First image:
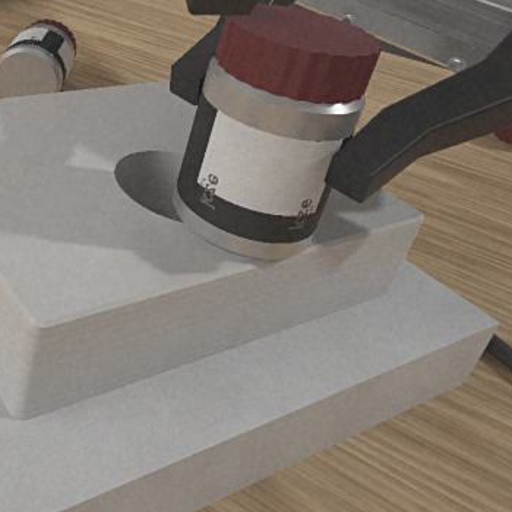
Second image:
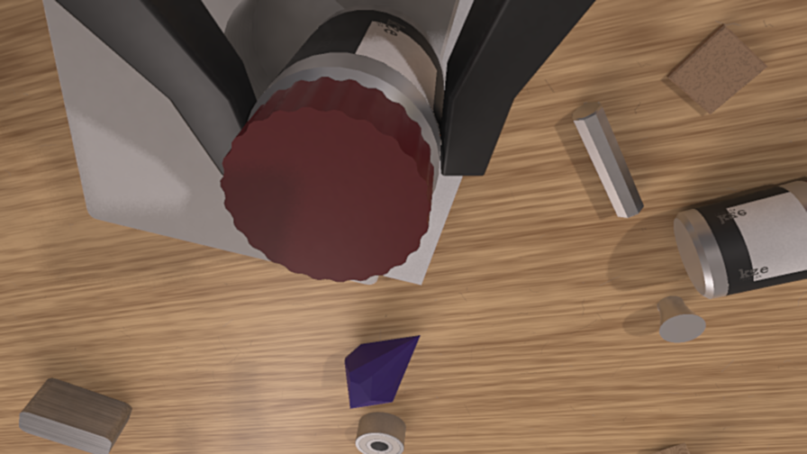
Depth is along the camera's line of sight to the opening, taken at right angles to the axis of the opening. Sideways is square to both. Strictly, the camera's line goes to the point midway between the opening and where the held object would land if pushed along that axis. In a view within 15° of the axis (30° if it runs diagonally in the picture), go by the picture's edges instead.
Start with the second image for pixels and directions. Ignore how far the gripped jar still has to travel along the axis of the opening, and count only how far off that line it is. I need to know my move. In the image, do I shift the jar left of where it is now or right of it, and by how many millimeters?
Left of it, 17.7 mm
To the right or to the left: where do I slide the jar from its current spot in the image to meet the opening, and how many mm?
To the left, 17.7 mm
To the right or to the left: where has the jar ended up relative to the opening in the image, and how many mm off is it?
To the right, 17.7 mm
